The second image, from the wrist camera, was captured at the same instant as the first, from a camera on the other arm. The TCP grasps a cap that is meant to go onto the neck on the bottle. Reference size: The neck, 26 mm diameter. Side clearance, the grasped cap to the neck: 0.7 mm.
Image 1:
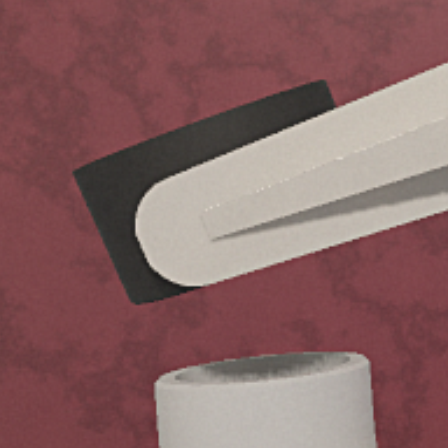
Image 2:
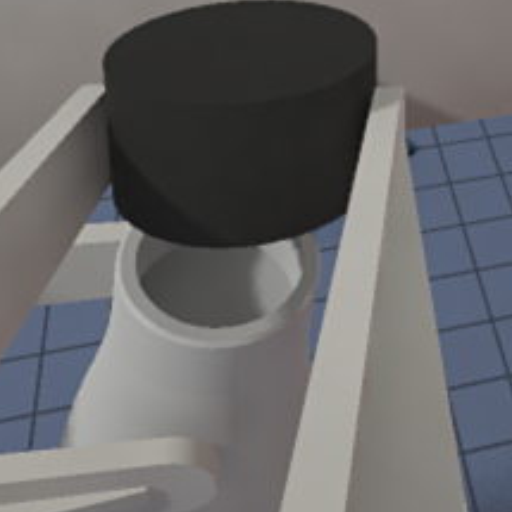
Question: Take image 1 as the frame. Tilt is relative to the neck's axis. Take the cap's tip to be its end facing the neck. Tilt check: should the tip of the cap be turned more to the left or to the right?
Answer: left
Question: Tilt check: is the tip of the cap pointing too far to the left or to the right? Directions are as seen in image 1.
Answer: right
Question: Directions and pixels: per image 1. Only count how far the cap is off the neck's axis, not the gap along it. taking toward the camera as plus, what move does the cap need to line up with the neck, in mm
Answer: +2.0 mm
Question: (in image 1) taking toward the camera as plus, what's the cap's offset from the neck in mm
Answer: -2.0 mm
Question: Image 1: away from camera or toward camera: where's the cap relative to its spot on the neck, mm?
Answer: away from camera, 2.0 mm
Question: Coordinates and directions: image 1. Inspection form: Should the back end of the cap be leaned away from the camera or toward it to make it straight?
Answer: The back end should be leaned 5° away from the camera.
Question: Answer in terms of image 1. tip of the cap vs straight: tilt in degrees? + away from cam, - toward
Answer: +5°
